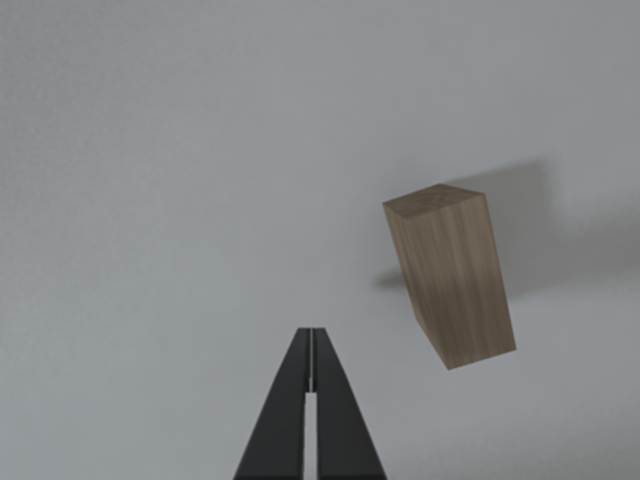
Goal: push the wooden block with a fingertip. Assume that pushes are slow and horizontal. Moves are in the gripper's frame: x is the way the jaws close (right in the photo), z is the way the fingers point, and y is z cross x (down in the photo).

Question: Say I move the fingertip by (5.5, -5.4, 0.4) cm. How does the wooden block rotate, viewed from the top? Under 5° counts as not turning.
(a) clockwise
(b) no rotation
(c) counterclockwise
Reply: a

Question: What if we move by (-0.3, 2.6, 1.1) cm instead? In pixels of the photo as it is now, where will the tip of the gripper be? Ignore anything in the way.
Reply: (304, 366)

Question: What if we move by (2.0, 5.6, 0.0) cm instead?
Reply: (357, 442)
